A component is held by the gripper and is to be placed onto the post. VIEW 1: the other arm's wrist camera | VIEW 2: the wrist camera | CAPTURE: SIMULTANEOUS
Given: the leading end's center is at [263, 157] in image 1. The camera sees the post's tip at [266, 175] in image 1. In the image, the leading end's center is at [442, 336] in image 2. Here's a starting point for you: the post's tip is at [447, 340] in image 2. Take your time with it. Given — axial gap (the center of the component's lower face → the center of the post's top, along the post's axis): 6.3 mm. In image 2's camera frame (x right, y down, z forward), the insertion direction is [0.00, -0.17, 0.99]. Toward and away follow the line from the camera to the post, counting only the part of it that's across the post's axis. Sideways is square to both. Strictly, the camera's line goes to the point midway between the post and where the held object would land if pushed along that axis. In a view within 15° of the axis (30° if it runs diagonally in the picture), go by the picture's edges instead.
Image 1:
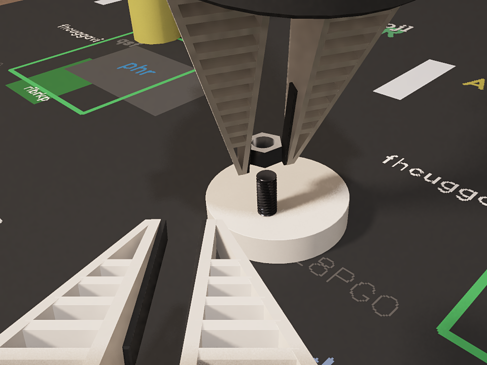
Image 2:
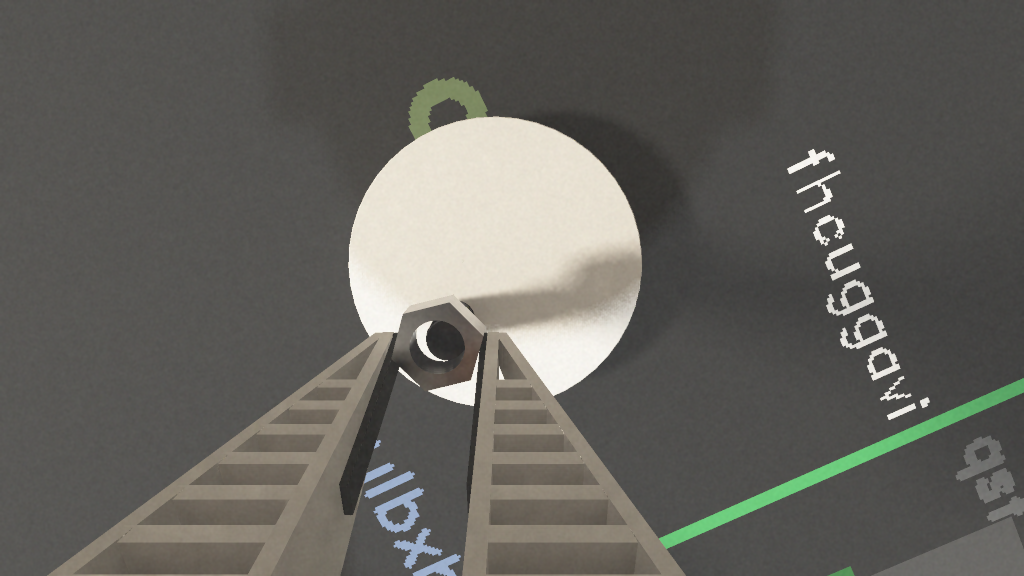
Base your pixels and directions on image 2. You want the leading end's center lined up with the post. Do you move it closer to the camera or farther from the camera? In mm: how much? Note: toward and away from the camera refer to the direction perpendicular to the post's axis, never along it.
2.1 mm farther
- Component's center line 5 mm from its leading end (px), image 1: [263, 146]
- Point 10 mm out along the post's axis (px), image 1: [265, 152]
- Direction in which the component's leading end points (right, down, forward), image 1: [0.05, 0.82, 0.57]
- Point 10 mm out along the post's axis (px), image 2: [440, 356]
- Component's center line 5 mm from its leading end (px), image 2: [438, 344]
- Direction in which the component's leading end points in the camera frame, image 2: [0.00, -0.17, 0.99]
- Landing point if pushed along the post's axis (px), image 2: [446, 327]
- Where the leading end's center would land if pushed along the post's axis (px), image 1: [264, 171]
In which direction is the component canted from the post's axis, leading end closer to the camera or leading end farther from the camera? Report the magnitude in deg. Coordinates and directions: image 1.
0 deg
